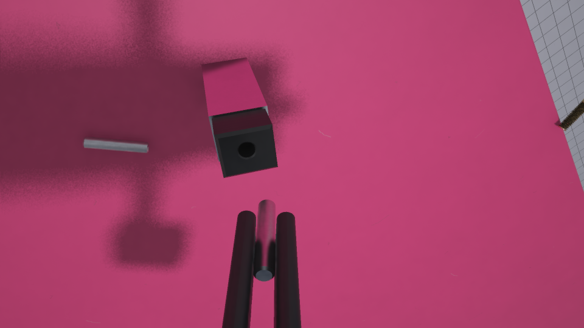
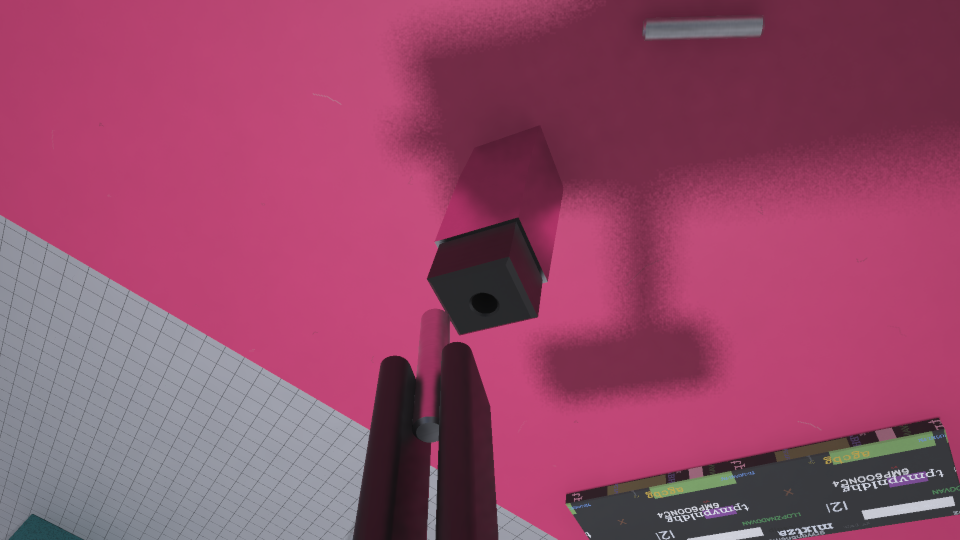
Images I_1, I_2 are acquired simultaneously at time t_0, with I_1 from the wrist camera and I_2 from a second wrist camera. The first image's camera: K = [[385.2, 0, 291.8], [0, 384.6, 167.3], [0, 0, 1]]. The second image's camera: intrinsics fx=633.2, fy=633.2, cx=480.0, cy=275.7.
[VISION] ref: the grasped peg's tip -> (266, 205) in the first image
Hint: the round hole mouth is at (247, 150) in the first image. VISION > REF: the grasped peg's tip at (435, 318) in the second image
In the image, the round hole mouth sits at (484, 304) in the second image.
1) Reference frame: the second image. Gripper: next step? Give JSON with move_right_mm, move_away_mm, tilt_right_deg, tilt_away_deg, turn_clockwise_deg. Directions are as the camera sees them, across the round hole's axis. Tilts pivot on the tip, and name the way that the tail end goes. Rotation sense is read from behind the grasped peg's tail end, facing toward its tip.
{"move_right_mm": 10.8, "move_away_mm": 9.6, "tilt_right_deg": -9, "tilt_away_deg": 7, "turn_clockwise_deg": 0}
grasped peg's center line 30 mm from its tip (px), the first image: (264, 261)
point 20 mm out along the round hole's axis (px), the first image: (254, 175)
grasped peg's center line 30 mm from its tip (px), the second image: (431, 409)
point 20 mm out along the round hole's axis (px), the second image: (472, 356)
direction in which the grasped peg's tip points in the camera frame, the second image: [-0.03, -0.53, 0.85]
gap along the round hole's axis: 21 mm
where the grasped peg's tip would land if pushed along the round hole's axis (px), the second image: (452, 266)
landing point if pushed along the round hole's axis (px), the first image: (258, 177)
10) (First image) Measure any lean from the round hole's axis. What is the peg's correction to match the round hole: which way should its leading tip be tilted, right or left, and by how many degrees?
Left, 11 degrees
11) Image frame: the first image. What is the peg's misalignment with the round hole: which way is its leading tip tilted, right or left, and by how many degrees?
Right, 11 degrees
